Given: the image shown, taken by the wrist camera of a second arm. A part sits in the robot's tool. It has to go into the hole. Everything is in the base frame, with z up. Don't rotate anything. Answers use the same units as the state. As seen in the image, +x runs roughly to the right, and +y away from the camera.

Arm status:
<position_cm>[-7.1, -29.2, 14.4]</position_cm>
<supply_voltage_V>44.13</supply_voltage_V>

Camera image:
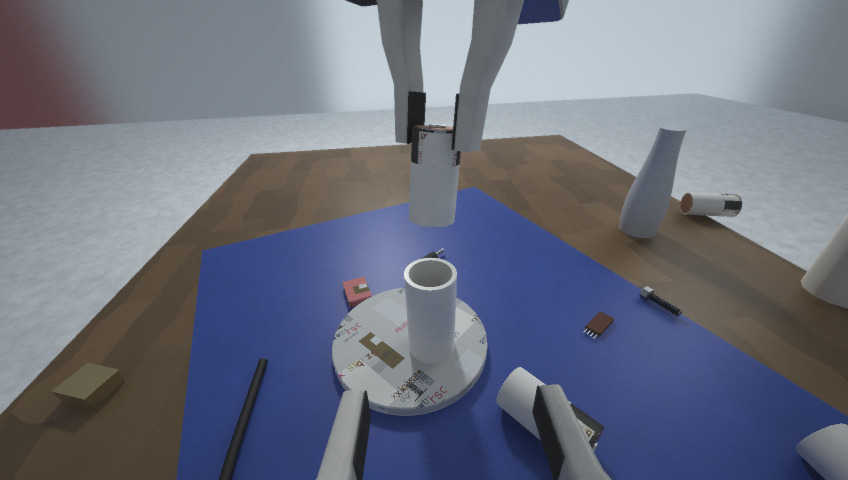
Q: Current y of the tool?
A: -29.2 cm
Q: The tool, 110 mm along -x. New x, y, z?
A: [-18.1, -29.2, 14.4]
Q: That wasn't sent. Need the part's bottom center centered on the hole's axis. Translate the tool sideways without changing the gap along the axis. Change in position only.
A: [-0.2, -0.6, 0.0]
